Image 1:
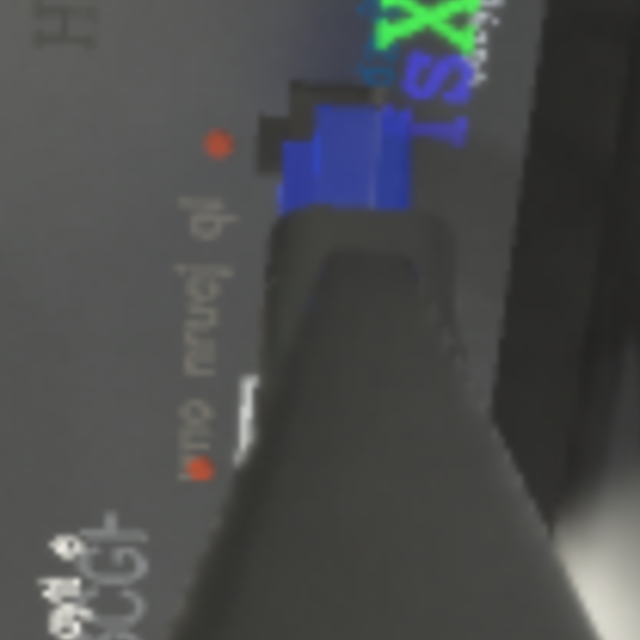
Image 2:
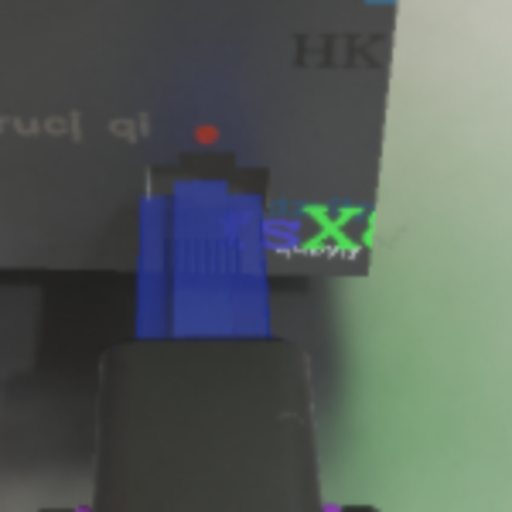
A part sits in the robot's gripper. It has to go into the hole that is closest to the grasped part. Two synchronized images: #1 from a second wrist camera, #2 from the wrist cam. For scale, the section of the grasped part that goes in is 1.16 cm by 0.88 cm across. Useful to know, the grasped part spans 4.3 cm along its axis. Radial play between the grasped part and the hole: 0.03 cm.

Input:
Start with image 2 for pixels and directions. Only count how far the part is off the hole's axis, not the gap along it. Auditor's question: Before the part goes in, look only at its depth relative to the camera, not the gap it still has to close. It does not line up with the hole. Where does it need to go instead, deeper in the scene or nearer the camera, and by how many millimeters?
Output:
Nearer the camera, 1.9 mm
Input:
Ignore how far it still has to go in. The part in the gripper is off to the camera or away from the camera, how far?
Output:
Away from the camera, 1.9 mm.
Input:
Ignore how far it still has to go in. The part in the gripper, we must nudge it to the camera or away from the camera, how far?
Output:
To the camera, 1.9 mm.
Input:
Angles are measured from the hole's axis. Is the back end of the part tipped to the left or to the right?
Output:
right
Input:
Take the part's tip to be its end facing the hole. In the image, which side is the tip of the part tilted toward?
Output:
Left
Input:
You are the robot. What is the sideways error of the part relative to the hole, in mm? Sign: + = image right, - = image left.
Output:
-0.6 mm
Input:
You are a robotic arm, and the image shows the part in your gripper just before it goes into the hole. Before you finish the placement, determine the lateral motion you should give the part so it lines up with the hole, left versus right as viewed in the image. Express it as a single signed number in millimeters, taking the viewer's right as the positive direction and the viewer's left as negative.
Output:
+0.6 mm
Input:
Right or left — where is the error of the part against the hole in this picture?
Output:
Left
